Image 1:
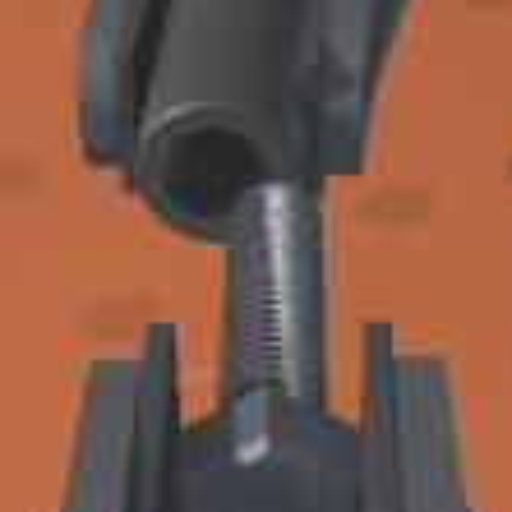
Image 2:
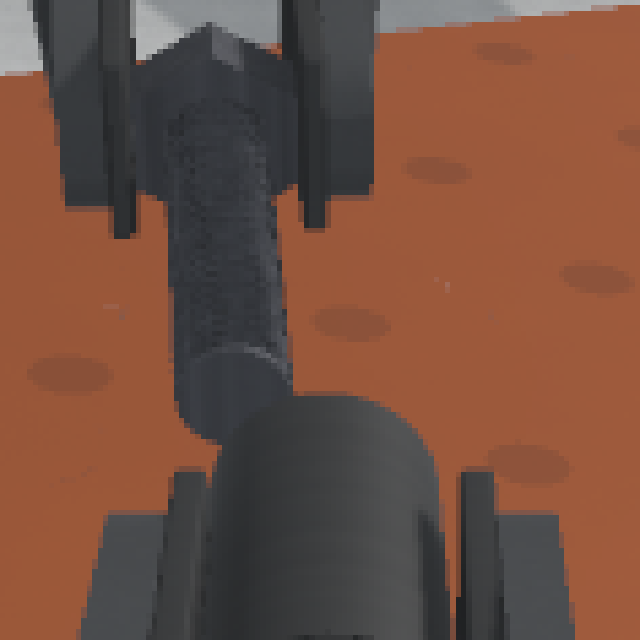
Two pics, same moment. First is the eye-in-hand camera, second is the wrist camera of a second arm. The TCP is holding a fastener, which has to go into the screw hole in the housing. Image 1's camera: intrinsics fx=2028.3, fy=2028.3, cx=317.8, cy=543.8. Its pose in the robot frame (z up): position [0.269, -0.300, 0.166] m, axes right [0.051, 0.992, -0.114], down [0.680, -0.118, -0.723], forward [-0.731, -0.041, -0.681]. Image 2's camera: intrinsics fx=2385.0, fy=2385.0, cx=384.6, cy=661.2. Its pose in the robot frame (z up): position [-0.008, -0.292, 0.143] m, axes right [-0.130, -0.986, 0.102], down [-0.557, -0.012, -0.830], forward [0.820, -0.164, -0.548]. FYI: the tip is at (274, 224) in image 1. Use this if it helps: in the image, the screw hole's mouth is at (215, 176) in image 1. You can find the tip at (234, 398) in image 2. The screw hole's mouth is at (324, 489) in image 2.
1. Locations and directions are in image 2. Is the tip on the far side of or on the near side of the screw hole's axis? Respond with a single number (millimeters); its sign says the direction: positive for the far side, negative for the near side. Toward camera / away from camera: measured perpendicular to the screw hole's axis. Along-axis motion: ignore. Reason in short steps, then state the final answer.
Image 2: tip at (234, 398), screw hole at (324, 489)
Image 1: tip at (274, 224), screw hole at (215, 176)
Let g be the gap along the axis, d the offset away from image 2's camera, and s the offset to the right in image 2
s ≈ -5.7 mm
In image 2 it looks 6.0 mm out along the axis: 0.53 g - 0.85 d - 0.03 s = 6.0
In image 1 it looks 3.0 mm out along the axis: 0.52 g + 0.83 d + 0.18 s = 3.0
Solving: g = 9.4 mm, d = -1.0 mm
So: -1.0
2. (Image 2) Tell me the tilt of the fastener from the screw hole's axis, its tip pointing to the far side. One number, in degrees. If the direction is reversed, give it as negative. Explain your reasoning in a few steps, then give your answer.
Tip at (234, 398)
30 mm back along its center line: (218, 175)
If it were straight, that would be at (242, 199)
The difference has a component of 24.0 px to the near side
At about 12.44 px/mm, that's 24.0 / 12.44 = 1.9 mm
Its rear end leans asin(1.9 / 30) = 4° that way, so its tip points to the far side
So: 4
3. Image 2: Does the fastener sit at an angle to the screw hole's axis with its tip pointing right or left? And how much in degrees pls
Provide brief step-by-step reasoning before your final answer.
Tip at (234, 398)
30 mm back along its center line: (218, 175)
If it were straight, that would be at (242, 199)
The difference has a component of 24.0 px left
At about 13.45 px/mm, that's 24.0 / 13.45 = 1.8 mm
Its rear end leans asin(1.8 / 30) = 3° that way, so its tip points right
So: right, 3 deg
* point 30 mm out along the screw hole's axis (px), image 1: (181, 387)
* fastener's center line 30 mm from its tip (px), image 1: (271, 431)
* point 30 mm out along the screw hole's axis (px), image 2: (320, 270)
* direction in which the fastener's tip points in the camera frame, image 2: [0.09, 0.64, -0.77]
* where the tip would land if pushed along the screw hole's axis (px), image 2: (231, 473)
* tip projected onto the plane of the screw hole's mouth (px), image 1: (281, 164)
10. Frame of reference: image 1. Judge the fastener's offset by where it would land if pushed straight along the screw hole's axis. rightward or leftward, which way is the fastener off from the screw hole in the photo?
rightward
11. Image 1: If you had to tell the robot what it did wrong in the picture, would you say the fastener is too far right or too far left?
I'd say it's too far right.
